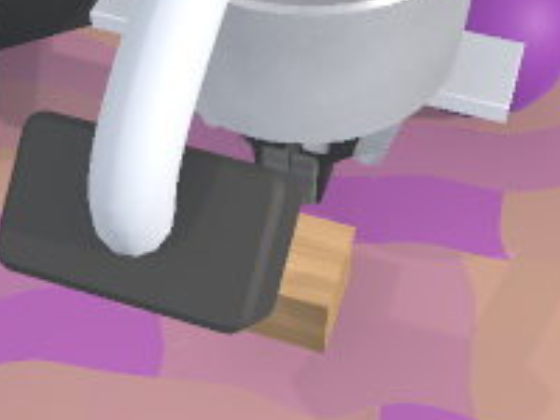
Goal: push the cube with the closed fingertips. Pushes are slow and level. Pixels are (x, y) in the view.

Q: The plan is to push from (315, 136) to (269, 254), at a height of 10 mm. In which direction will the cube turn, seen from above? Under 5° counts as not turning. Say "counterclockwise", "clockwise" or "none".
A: counterclockwise

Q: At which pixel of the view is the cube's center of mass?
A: (293, 279)

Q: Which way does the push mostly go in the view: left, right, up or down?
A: down
